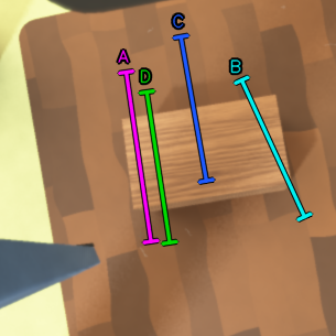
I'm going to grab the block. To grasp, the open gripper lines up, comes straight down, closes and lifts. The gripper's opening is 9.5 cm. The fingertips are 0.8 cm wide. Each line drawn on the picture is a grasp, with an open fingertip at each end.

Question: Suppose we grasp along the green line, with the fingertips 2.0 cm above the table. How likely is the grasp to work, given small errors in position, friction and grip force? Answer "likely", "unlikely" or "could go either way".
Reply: likely
